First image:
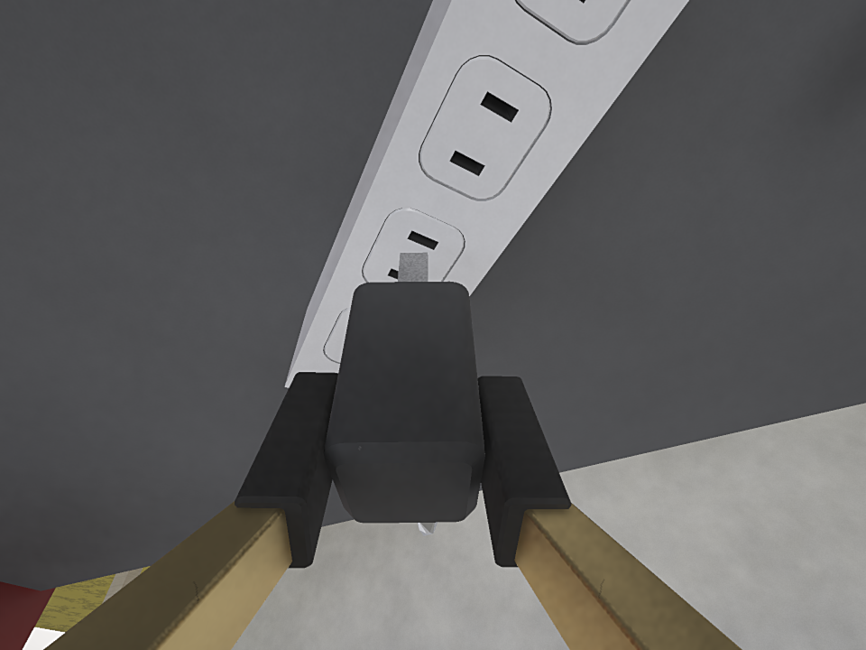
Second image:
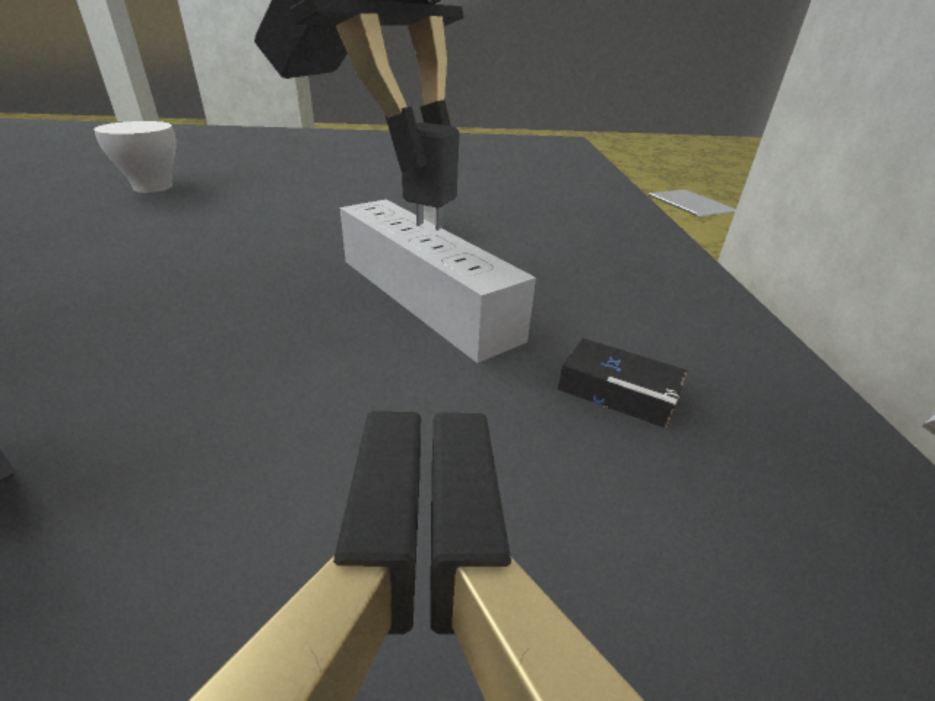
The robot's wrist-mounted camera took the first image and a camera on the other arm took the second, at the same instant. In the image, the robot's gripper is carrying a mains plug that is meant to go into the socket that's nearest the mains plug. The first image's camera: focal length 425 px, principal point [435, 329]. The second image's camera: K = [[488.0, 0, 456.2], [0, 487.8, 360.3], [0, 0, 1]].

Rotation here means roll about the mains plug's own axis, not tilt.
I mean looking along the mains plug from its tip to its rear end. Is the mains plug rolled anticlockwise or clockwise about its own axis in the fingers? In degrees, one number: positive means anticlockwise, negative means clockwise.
-4

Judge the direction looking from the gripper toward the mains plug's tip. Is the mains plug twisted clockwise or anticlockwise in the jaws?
anticlockwise

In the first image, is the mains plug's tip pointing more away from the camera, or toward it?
away

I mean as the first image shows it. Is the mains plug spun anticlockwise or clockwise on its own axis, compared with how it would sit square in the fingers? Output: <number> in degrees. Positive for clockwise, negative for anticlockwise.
-4

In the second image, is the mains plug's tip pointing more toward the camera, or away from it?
away
